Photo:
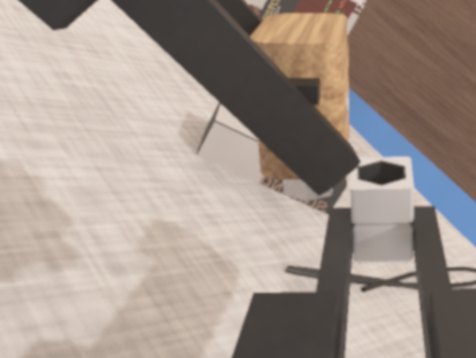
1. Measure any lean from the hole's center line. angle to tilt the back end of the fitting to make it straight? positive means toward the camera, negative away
+3.4°

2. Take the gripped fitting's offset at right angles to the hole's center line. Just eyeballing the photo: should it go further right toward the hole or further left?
It should go further right.

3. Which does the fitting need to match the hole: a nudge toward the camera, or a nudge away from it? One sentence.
It needs a nudge away from the camera.

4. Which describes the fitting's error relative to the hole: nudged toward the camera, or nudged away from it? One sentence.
It's nudged toward the camera.

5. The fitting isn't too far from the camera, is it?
No, it isn't.
